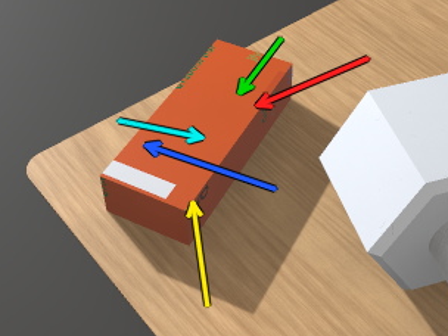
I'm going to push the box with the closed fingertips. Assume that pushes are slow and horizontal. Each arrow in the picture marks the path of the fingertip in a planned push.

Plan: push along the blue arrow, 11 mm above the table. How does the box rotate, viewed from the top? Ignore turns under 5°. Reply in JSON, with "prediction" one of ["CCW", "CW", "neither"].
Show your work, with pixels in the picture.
The push goes from (274, 188) to (146, 145).
In the picture, it goes mostly left.
The center of mass is at (204, 133).
The push's line passes below the center of mass.
Pushing left, below the center of mass, turns it clockwise.
Answer: {"prediction": "CW"}
